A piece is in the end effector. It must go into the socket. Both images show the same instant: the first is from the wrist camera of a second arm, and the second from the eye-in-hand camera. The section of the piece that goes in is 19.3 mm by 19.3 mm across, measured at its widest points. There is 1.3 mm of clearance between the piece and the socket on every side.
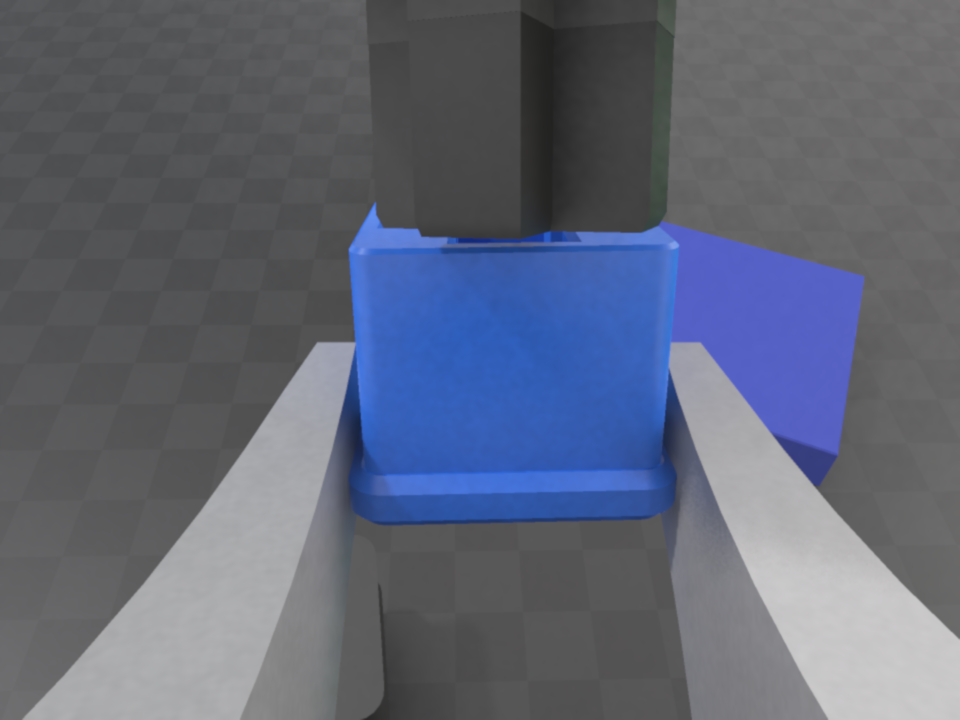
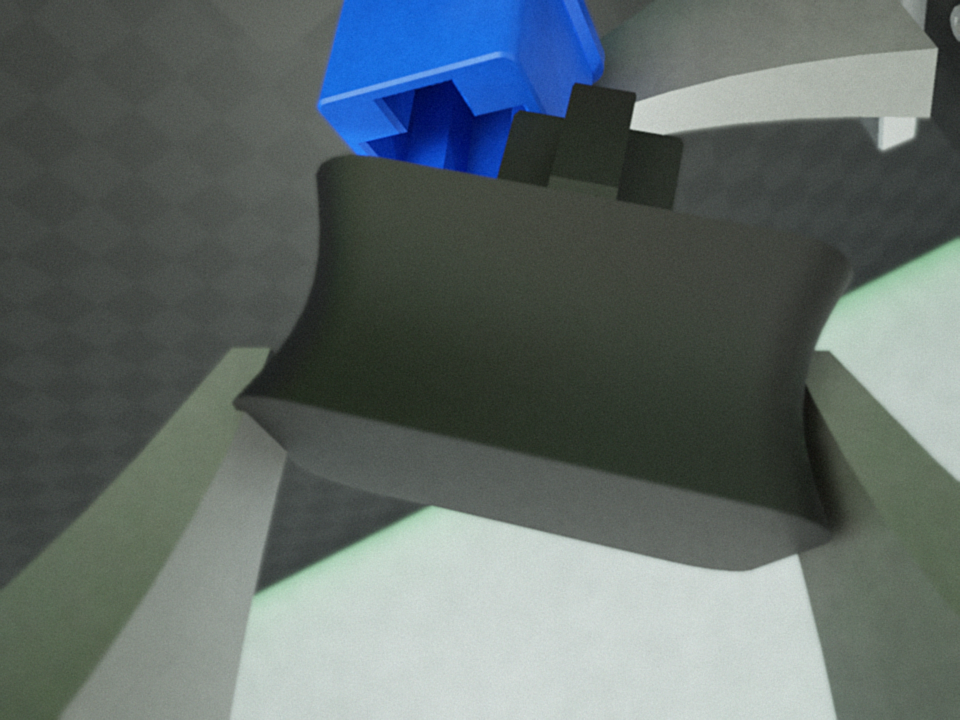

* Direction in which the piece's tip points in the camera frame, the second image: [0.23, -0.91, 0.35]
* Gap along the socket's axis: 2.7 mm
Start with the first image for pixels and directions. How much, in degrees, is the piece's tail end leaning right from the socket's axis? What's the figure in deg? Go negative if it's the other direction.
0
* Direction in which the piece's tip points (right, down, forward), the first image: [0.01, 0.97, 0.23]
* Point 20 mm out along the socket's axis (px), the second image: (435, 288)
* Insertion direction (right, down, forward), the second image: [0.11, -0.91, 0.41]
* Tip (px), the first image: (520, 227)
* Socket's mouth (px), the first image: (506, 214)
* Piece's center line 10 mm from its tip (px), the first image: (519, 77)
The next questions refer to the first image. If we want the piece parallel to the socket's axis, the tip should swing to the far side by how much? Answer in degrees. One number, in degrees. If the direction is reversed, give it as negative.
8
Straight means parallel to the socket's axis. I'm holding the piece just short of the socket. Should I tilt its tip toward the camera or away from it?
Away from the camera.
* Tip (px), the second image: (596, 141)
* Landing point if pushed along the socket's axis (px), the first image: (519, 264)
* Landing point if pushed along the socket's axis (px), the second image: (597, 122)
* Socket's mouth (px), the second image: (456, 152)
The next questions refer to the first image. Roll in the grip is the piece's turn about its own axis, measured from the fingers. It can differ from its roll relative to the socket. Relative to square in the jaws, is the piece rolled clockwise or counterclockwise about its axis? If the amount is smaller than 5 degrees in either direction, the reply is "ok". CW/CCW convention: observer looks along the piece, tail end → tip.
ok
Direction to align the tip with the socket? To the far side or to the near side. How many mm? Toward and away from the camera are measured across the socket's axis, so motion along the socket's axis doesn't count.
18.6 mm to the far side
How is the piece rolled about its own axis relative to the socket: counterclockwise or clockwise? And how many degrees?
23 degrees clockwise
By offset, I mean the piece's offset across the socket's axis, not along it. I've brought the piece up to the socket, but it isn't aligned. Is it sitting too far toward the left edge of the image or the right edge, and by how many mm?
The right edge, 1.1 mm
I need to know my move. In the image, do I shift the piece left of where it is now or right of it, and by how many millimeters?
Left of it, 1.1 mm
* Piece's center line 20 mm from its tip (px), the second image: (562, 292)
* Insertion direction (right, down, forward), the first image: [0.01, 0.93, 0.36]
